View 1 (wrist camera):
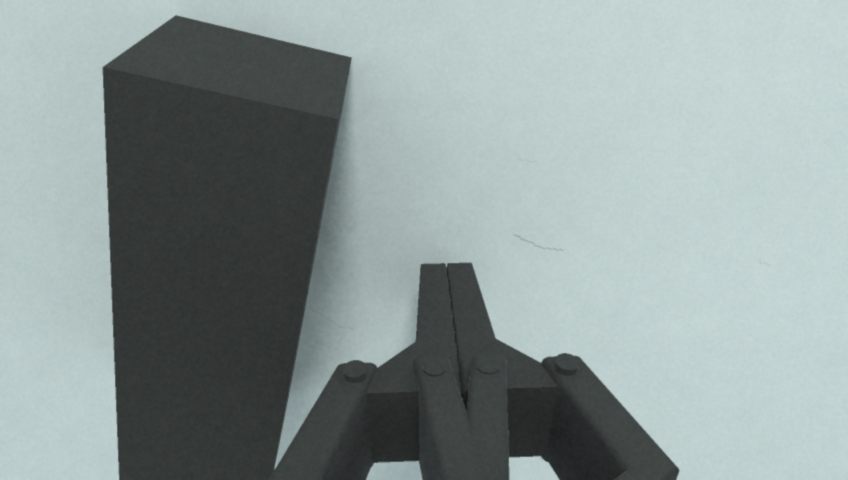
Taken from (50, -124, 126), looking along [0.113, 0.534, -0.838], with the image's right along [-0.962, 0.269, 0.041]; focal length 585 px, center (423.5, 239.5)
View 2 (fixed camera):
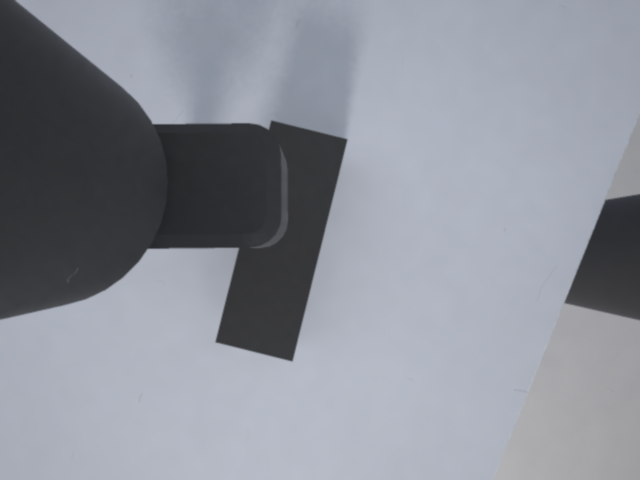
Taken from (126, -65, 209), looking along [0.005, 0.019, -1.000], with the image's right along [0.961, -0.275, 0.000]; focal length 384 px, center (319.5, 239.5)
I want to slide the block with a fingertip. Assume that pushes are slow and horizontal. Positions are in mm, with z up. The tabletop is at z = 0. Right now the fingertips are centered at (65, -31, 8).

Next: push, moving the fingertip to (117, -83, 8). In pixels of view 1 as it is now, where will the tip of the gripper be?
(159, 173)

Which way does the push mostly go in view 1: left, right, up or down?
left

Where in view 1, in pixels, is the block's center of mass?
(227, 283)

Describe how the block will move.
It slides, and turns counterclockwise by about 30° (seen from above).
